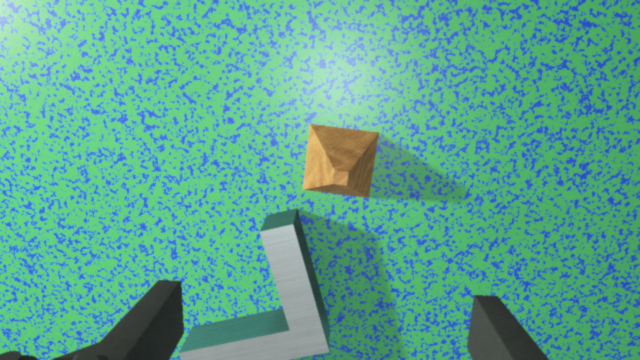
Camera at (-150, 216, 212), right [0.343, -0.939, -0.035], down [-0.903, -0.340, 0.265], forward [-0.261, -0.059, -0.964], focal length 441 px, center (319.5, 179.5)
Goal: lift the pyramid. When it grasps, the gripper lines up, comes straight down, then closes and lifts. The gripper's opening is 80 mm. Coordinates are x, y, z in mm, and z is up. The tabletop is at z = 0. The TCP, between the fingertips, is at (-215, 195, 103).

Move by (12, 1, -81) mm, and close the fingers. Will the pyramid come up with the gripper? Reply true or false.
true

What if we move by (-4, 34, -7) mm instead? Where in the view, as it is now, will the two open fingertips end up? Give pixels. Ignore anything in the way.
(75, 269) and (347, 282)

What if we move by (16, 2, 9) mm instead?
(178, 271) and (500, 287)
